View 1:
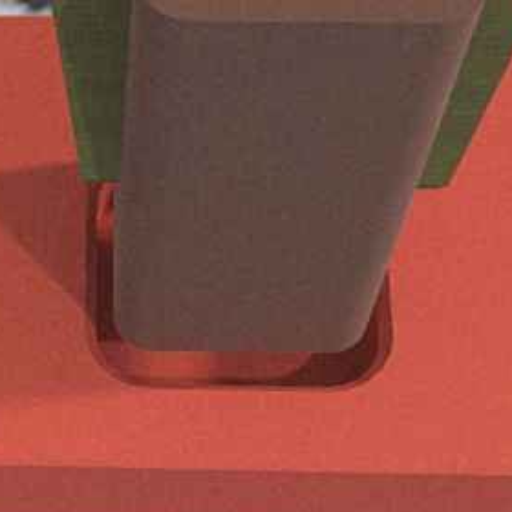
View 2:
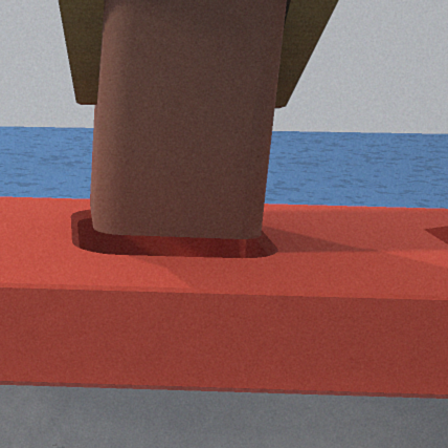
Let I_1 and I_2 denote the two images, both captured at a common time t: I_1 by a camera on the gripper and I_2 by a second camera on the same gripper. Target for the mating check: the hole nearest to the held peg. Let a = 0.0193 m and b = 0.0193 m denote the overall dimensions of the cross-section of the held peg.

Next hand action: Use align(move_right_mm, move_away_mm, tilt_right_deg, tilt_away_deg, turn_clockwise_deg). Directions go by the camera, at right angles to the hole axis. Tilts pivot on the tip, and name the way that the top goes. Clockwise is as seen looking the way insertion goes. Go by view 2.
align(-0.2, 0.1, 0, 0, 0)
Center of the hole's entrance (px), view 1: (236, 257)
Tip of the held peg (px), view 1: (237, 243)
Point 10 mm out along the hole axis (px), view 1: (252, 182)
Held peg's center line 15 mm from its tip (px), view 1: (260, 124)
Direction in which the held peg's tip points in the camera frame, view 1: [0.03, 0.39, 0.92]
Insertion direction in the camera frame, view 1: [0.02, 0.39, 0.92]
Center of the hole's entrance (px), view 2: (167, 231)
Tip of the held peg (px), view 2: (170, 217)
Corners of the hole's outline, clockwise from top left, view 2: (77, 209), (240, 213), (277, 257), (80, 251)
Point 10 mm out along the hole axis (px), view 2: (173, 149)
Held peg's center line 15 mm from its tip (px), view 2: (179, 92)
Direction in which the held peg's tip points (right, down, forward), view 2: [-0.03, 0.95, 0.31]
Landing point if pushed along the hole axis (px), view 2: (169, 231)
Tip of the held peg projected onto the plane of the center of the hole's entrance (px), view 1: (234, 255)
